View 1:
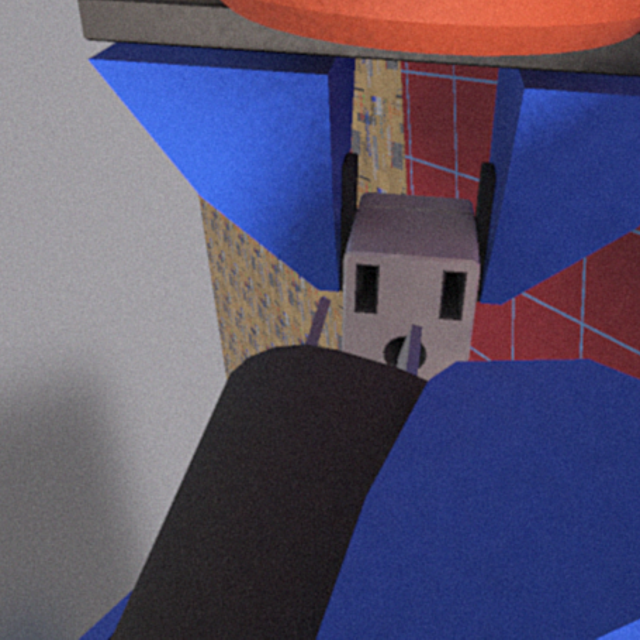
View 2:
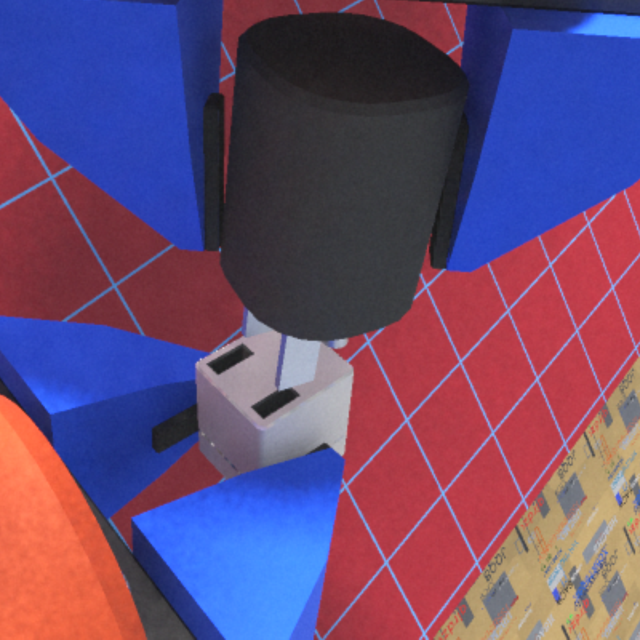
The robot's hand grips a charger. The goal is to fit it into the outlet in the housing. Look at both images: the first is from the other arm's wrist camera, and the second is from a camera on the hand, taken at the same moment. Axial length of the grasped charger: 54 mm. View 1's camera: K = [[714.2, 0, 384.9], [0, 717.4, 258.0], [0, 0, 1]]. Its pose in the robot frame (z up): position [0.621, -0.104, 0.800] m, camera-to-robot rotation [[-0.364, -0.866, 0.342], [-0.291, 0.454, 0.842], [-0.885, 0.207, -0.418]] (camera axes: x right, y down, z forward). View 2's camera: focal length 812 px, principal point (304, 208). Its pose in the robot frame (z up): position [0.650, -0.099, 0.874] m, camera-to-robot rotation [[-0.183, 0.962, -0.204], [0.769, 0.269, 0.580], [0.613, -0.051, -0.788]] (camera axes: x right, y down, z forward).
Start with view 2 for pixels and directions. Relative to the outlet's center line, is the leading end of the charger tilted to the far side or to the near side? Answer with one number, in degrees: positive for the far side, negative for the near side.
-1

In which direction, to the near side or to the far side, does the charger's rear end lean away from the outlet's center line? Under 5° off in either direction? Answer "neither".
neither

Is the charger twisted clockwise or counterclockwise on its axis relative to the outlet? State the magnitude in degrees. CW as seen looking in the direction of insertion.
clockwise, 13°

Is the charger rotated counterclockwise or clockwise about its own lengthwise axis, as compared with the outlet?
clockwise

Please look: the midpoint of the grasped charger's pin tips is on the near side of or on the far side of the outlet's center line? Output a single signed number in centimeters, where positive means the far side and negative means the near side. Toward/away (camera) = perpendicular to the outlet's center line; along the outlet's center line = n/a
-0.47

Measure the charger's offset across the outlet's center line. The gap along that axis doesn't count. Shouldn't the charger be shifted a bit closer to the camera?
No

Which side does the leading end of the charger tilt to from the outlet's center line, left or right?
left

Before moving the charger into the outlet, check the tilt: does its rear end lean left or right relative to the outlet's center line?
right

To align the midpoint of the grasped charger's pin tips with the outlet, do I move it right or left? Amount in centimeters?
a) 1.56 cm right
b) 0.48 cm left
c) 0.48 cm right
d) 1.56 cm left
b

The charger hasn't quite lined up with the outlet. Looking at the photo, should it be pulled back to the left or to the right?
It should be pulled back to the left.
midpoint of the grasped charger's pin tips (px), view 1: (356, 355)
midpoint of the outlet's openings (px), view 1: (407, 322)
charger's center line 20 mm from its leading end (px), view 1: (332, 464)
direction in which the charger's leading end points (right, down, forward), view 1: [0.11, -0.52, 0.85]
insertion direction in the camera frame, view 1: [0.07, -0.46, 0.89]
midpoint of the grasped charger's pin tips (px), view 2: (303, 349)
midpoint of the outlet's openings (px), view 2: (275, 365)
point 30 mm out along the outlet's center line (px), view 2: (279, 232)
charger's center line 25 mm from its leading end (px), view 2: (323, 229)
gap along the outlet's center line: 0.92 cm
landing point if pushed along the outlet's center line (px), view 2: (301, 387)
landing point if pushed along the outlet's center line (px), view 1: (362, 320)
